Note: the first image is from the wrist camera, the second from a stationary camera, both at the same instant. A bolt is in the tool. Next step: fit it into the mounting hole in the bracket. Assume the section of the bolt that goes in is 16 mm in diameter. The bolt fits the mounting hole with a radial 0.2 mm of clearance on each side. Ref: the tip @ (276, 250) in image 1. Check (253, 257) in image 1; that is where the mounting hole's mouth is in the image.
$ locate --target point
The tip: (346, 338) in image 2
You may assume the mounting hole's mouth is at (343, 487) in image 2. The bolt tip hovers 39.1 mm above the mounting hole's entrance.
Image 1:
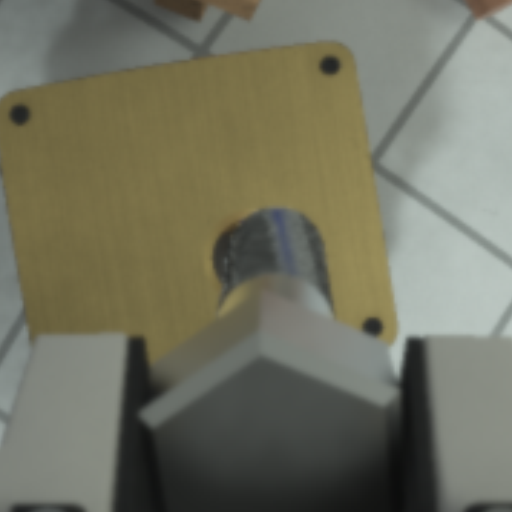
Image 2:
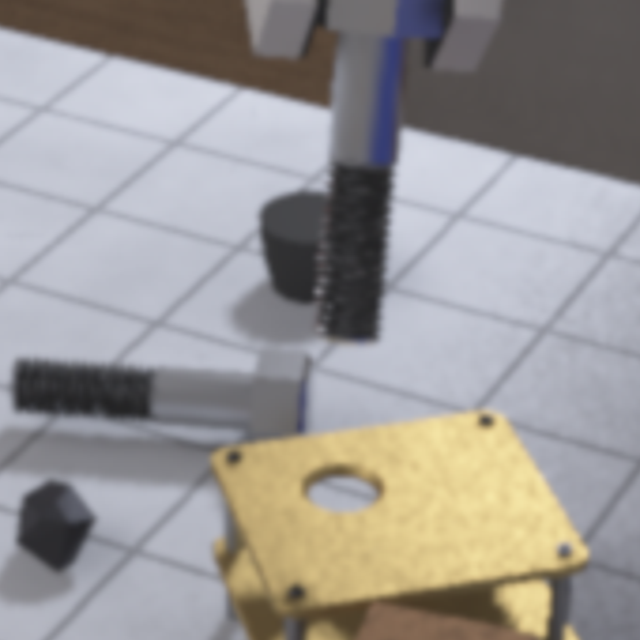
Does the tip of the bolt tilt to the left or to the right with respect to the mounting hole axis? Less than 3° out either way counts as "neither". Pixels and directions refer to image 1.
Right
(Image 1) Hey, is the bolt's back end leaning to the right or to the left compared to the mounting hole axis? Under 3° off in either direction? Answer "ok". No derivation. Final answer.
Left
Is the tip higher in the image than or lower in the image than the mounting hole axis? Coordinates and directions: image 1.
Lower
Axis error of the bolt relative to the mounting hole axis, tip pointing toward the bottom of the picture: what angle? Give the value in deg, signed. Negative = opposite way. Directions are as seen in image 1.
-19
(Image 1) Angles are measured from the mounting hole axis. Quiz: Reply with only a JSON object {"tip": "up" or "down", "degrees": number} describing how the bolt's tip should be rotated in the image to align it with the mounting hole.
{"tip": "down", "degrees": 19}
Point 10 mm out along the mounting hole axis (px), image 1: (258, 254)
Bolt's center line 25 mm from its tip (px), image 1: (275, 297)
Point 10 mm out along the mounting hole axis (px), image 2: (344, 451)
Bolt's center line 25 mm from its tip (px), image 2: (357, 223)
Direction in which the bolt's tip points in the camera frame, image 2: [-0.09, 0.92, 0.38]
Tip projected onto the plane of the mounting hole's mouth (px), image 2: (342, 485)
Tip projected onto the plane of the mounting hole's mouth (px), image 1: (253, 262)
